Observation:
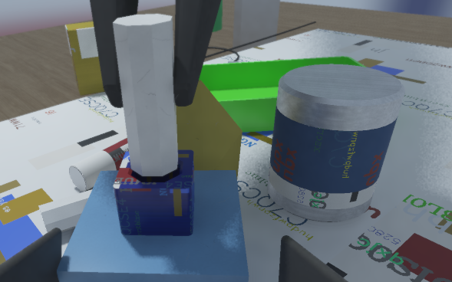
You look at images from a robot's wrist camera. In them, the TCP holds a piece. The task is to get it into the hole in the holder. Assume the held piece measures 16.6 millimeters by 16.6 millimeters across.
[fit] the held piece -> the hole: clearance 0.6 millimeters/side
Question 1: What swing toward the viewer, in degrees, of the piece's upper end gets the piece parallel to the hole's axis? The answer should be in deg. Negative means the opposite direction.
0

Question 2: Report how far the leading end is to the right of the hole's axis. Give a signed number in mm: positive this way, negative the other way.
-0.2

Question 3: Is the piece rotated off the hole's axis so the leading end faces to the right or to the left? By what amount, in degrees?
0°

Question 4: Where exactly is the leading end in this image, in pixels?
(154, 164)

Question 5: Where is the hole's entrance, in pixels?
(155, 167)

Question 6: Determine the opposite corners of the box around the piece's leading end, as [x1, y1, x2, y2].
[131, 152, 177, 176]

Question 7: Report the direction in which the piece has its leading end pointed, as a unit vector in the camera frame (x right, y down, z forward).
[0.05, 0.83, 0.56]

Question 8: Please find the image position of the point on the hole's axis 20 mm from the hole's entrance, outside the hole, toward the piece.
(151, 117)

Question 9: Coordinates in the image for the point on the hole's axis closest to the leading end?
(155, 164)

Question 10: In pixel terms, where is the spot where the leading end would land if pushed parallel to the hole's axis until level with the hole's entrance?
(155, 167)
